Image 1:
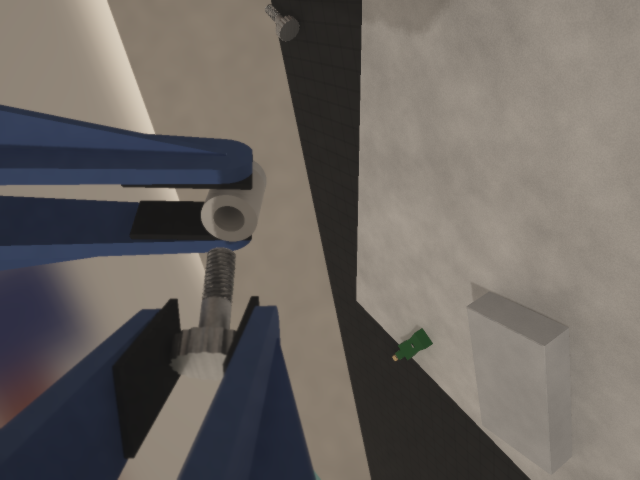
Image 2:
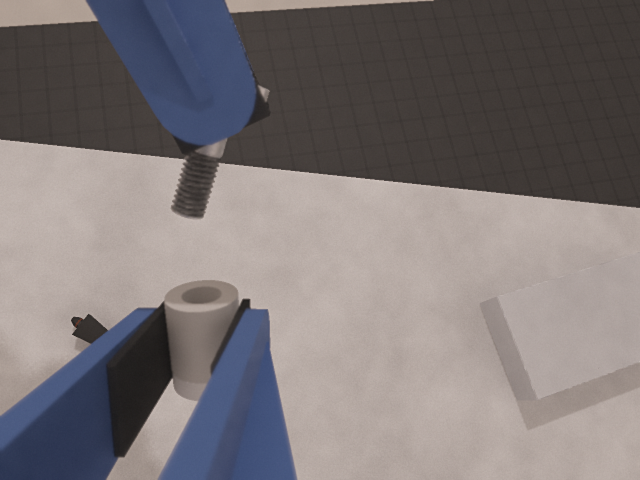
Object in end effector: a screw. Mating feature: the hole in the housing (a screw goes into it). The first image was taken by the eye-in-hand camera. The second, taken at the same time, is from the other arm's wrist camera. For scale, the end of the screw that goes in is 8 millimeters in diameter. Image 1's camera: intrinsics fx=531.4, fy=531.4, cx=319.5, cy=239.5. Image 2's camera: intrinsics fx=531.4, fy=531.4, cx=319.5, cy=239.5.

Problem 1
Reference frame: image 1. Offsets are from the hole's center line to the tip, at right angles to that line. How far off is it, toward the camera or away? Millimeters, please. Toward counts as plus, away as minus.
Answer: +2.6 mm
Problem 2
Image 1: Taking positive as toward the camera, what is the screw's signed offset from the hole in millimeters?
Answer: +2.6 mm
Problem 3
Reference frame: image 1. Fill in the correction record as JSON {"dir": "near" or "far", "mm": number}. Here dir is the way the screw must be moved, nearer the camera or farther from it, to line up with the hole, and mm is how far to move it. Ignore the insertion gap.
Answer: {"dir": "far", "mm": 2.6}
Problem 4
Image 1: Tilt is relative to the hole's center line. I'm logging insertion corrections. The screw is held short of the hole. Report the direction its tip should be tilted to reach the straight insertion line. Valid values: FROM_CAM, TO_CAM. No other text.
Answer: FROM_CAM
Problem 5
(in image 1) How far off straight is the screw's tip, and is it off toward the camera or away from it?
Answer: 17°, toward the camera
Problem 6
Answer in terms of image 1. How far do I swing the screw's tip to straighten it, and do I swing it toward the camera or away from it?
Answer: 17°, away from the camera
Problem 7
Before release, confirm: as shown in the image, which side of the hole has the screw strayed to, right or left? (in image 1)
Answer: Right
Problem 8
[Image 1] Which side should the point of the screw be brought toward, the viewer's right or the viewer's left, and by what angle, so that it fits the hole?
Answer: The viewer's right, 9°
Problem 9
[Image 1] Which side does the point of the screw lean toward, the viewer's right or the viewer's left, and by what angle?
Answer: The viewer's left, 9°
